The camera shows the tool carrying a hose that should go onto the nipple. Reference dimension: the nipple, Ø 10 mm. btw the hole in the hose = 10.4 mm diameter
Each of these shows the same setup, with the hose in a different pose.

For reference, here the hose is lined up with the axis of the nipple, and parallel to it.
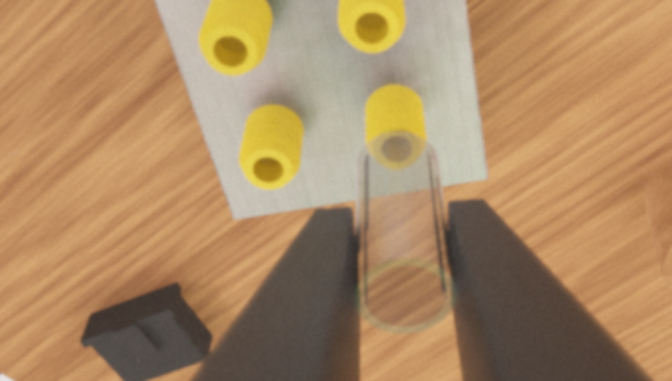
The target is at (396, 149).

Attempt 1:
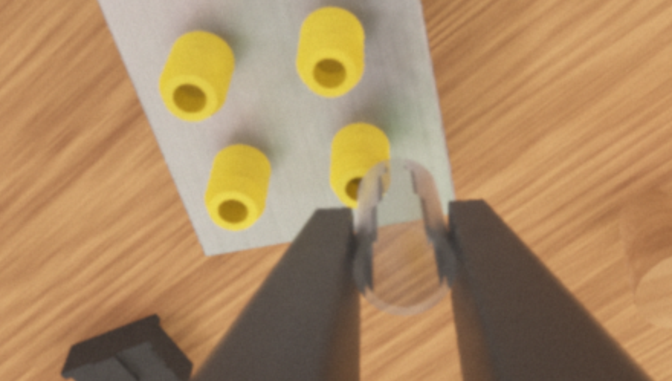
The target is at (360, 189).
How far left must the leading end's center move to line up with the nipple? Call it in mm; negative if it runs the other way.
6

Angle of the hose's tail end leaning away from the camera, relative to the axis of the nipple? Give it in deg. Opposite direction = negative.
-18
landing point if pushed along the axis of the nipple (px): (397, 189)

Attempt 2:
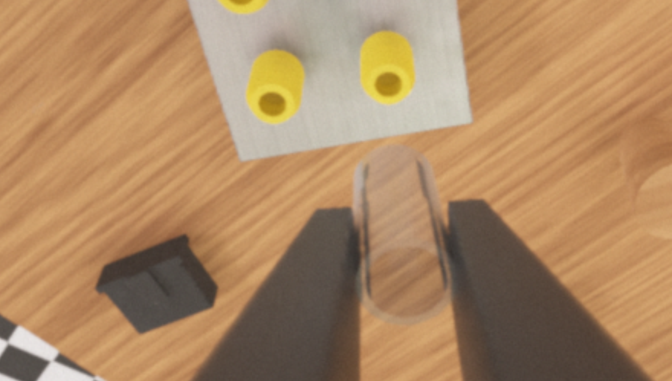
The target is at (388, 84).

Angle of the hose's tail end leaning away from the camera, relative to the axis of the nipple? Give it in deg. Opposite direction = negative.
-7
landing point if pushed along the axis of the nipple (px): (389, 111)

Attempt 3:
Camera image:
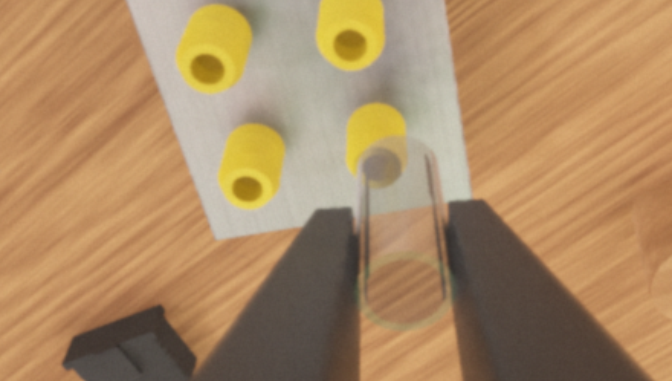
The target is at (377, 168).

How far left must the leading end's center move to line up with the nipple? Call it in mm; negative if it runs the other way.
3

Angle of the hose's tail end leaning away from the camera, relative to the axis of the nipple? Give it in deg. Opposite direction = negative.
-2
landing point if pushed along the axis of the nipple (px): (397, 165)

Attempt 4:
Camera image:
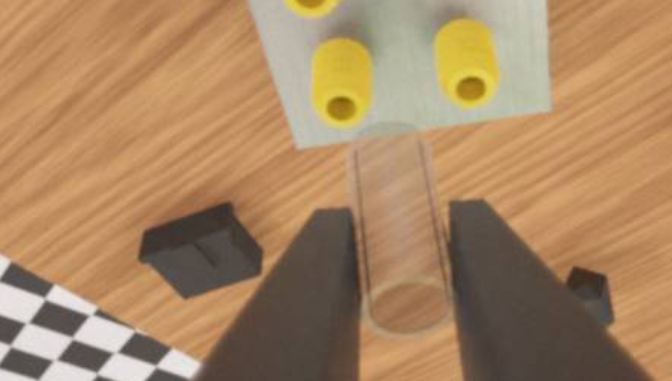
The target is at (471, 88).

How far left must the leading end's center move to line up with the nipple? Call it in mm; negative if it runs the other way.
-14

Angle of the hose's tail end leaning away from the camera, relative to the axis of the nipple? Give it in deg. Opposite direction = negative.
0
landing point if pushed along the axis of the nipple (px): (386, 111)

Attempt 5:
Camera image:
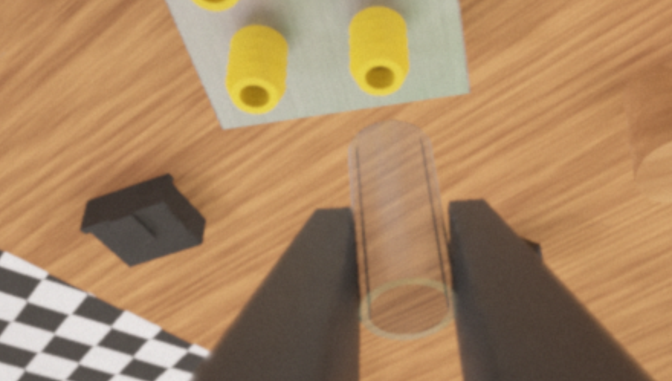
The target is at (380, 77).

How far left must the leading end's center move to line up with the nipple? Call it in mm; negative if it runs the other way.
1

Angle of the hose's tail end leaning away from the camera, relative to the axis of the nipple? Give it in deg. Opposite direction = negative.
-3
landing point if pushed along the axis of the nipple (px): (386, 83)

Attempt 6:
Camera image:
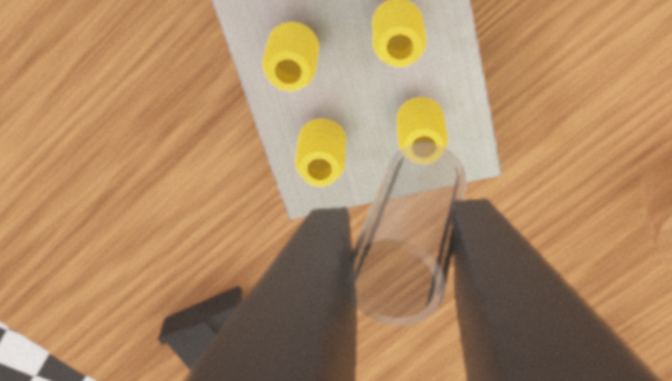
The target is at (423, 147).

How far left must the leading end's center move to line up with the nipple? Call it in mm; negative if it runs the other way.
0

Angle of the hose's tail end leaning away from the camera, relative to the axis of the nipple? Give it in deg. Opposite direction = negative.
-5
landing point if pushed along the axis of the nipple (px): (416, 97)

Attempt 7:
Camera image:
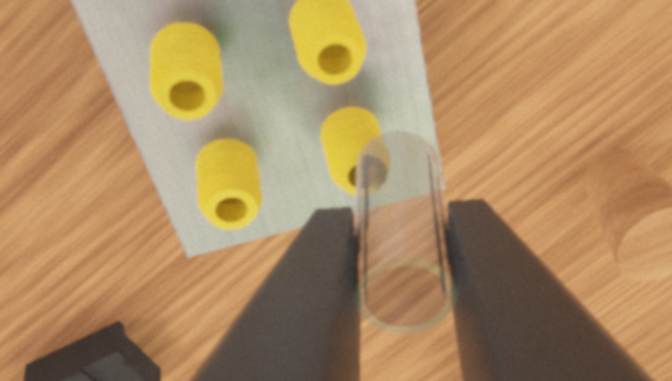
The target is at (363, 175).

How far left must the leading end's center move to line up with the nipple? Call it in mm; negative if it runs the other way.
6

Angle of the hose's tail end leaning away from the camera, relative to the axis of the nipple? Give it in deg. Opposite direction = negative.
-5
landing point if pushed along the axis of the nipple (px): (396, 161)
